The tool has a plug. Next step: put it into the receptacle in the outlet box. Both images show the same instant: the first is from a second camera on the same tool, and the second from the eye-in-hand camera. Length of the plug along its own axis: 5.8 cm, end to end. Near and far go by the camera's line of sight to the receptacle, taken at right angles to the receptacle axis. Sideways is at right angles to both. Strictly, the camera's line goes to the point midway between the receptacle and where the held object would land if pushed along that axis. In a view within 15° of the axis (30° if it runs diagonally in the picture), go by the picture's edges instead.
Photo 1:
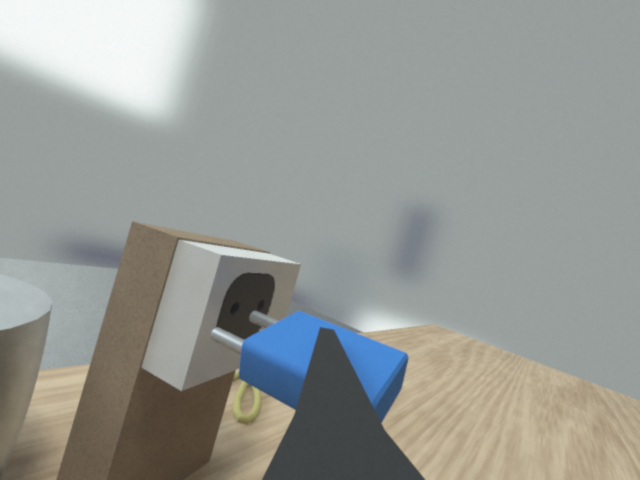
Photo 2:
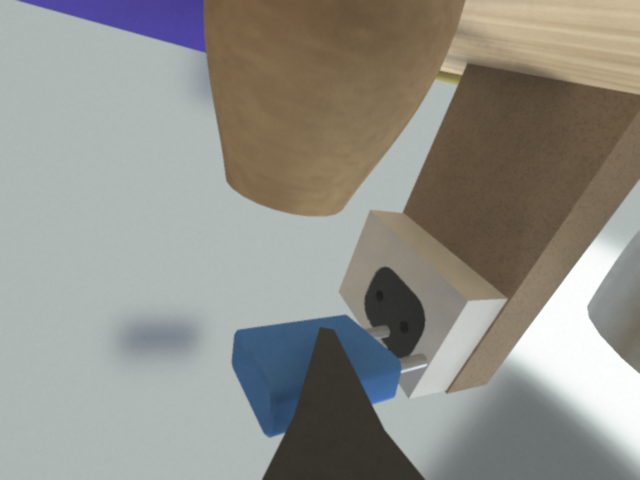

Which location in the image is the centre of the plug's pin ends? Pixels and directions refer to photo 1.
(234, 323)
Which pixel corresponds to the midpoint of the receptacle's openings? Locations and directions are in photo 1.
(248, 307)
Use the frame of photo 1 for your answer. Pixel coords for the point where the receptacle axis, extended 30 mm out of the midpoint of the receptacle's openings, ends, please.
(311, 333)
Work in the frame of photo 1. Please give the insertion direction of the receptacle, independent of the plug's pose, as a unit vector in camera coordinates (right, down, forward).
[-0.88, -0.25, 0.40]
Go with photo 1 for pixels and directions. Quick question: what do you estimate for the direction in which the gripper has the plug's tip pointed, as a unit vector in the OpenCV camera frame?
[-0.86, -0.23, 0.46]
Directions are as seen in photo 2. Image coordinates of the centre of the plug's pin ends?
(404, 344)
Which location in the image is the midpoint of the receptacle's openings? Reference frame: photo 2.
(391, 310)
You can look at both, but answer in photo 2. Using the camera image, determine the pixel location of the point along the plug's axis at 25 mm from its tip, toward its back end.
(347, 356)
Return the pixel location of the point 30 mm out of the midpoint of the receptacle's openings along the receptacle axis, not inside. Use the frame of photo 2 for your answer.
(328, 315)
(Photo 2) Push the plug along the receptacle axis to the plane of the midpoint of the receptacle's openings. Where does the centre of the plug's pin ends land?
(421, 342)
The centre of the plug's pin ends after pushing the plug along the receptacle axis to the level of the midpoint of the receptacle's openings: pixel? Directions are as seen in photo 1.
(216, 315)
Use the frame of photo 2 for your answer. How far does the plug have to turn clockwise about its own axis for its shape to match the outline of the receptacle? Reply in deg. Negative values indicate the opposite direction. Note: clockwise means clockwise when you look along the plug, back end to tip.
15
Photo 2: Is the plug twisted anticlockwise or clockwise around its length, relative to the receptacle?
anticlockwise
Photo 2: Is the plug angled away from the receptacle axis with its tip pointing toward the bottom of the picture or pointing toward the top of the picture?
up
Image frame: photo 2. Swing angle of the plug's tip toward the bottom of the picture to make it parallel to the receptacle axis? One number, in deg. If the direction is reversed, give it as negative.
3
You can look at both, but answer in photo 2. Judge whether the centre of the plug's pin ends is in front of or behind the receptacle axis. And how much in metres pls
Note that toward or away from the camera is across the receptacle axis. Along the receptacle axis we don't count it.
in front, 0.0146 m
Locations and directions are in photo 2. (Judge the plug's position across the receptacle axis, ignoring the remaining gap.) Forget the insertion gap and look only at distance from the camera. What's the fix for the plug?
Move it away from the camera.
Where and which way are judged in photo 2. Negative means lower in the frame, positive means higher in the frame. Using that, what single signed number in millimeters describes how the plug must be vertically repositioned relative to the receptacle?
+12.9 mm
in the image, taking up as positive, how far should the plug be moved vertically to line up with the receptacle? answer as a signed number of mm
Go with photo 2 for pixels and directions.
+12.9 mm
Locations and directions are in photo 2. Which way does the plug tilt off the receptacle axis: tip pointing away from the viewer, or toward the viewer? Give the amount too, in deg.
away, 2 degrees
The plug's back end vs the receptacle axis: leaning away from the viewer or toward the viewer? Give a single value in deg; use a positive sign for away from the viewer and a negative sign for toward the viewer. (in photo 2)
-2
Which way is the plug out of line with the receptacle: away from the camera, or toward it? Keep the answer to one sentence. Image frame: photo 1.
It is out of line toward the camera.
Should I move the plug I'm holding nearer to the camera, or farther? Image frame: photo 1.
I should move it farther.
